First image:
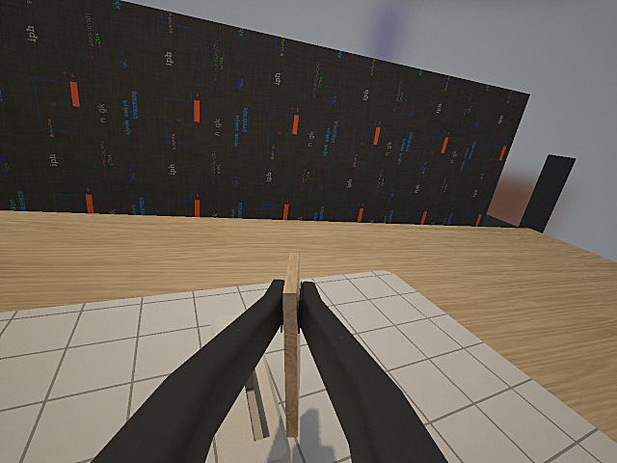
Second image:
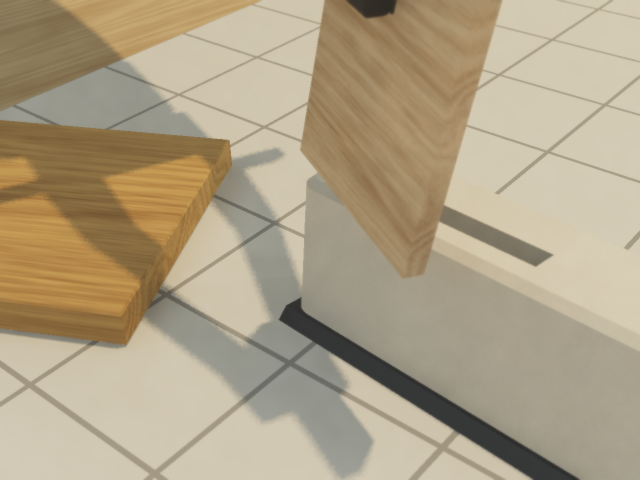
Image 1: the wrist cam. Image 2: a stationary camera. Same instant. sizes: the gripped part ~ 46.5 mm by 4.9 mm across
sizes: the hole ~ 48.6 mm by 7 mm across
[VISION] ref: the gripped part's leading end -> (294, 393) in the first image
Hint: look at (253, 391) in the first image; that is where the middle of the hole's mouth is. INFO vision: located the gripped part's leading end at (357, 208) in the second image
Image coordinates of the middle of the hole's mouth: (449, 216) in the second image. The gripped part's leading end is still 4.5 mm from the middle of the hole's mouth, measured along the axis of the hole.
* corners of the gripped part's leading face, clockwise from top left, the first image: (291, 361), (300, 361), (298, 437), (286, 437)
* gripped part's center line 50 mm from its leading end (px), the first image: (293, 301)
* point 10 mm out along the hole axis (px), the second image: (455, 175)
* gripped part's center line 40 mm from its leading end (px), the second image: (395, 32)
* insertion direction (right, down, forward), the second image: [-0.04, 0.86, 0.51]
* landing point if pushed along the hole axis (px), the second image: (355, 226)
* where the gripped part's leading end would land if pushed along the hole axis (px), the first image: (294, 400)
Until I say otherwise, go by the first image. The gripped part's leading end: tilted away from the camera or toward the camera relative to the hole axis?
toward
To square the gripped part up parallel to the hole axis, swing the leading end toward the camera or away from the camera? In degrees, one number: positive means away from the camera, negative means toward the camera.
8.7
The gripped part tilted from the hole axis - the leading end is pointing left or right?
right
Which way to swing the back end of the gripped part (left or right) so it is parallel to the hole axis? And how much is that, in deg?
right, 1.7 deg
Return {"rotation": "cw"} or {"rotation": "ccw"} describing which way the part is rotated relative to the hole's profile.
{"rotation": "cw"}
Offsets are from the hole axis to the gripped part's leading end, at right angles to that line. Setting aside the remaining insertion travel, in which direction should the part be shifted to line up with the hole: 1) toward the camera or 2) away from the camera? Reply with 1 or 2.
2
